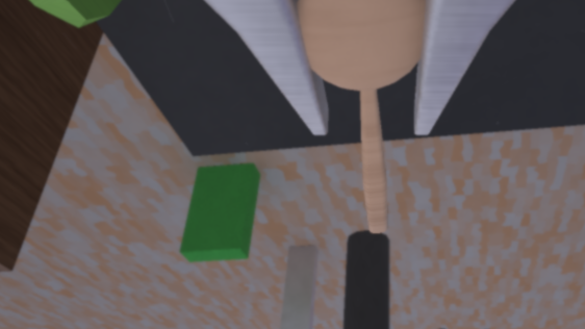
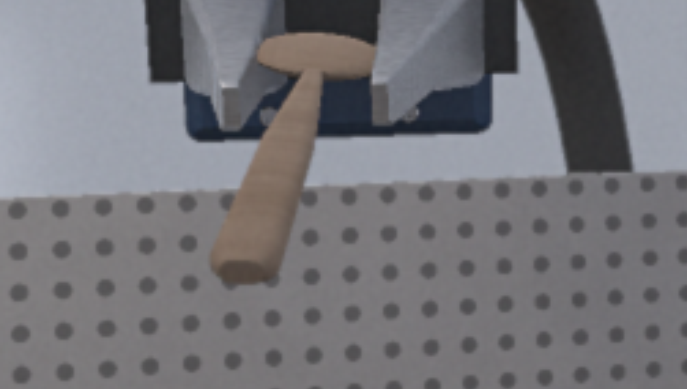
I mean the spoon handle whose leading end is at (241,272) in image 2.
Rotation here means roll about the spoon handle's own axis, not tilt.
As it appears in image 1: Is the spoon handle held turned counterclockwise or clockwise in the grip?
counterclockwise

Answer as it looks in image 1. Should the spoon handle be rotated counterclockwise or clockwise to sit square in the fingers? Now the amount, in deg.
clockwise, 6°

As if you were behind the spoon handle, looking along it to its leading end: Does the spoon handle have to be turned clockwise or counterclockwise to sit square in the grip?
clockwise
